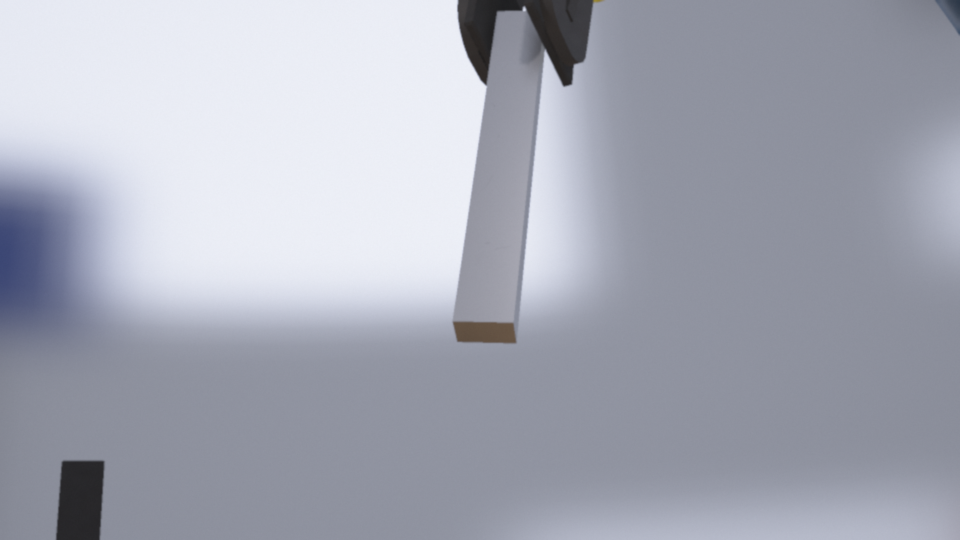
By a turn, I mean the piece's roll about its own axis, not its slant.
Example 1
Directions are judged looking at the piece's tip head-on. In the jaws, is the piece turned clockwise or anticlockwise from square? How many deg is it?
Clockwise, 18°
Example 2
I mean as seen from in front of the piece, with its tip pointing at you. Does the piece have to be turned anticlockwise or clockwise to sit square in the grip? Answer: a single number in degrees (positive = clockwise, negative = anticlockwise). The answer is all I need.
-18
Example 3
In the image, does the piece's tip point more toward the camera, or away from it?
Toward
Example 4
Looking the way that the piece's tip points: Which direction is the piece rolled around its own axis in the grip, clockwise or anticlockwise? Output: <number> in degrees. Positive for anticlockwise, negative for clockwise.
18
